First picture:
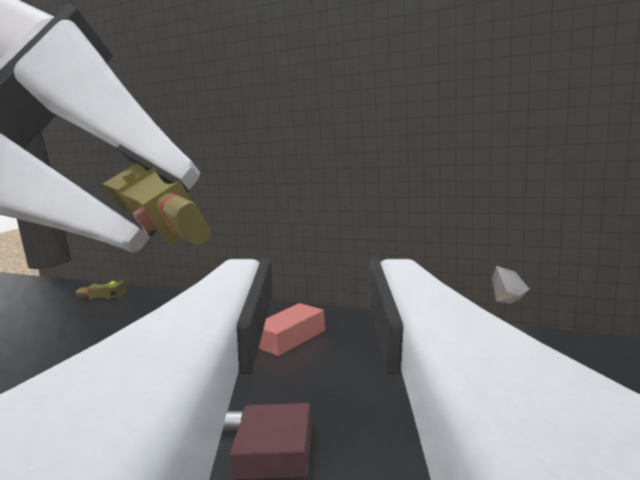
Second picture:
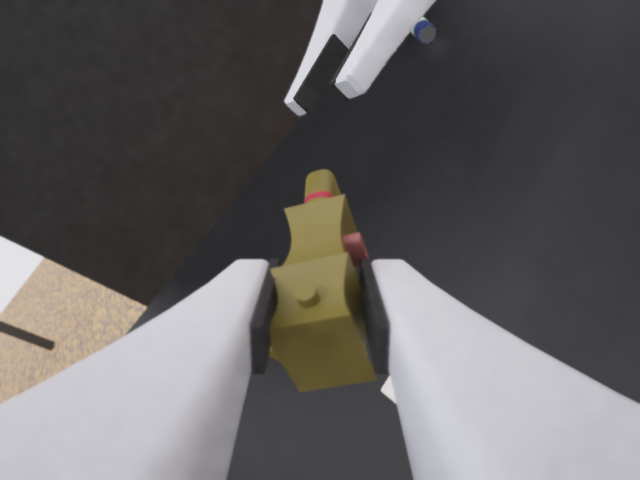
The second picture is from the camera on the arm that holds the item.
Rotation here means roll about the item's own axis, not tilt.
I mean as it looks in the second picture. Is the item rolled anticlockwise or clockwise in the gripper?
Anticlockwise
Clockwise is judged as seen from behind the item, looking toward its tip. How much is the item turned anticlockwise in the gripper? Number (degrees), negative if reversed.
+17
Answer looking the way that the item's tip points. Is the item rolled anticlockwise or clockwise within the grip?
Anticlockwise
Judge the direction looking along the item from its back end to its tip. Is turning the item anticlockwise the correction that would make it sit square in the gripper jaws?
No
